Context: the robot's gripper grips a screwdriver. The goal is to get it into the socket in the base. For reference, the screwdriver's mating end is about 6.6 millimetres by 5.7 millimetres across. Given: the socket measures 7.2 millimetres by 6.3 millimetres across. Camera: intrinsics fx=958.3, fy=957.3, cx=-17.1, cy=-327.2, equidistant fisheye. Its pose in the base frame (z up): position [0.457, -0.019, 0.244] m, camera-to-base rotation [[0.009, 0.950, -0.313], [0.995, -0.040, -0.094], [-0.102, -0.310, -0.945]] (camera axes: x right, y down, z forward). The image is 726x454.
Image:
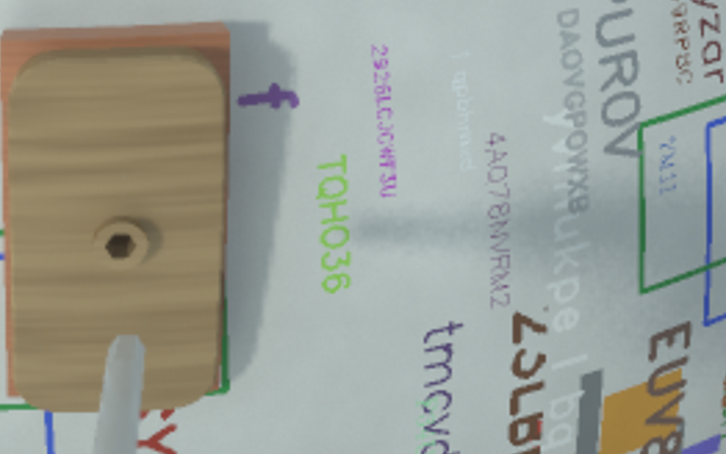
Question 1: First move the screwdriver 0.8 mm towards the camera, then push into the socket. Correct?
No. Tilt the screwdriver's tail end 5 degrees right, pivoting on its tip. Then make that move, and push it straight in.

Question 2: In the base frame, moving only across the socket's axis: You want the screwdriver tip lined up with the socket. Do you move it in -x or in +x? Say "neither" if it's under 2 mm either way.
neither

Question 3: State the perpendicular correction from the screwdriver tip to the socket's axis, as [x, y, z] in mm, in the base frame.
[-0.8, 0.3, 0.1]

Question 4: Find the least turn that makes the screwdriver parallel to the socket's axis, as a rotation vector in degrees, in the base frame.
[-5, 1, 1]

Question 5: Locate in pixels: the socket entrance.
(120, 246)

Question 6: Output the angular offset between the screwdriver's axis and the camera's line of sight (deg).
30

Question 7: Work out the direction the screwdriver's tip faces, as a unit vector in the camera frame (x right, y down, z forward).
[0.18, 0.18, 0.97]

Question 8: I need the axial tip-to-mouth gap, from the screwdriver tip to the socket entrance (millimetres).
45.9

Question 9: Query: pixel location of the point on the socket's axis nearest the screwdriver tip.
(128, 343)

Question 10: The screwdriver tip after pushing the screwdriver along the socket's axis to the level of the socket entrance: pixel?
(119, 249)
